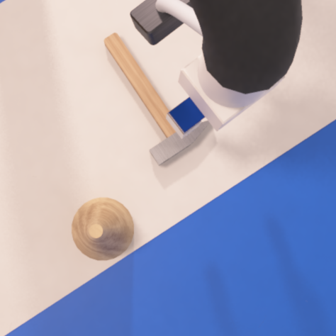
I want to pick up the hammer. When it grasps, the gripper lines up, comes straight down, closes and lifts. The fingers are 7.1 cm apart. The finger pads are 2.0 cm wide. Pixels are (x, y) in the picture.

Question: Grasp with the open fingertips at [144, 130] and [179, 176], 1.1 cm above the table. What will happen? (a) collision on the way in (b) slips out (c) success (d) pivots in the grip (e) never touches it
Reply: c
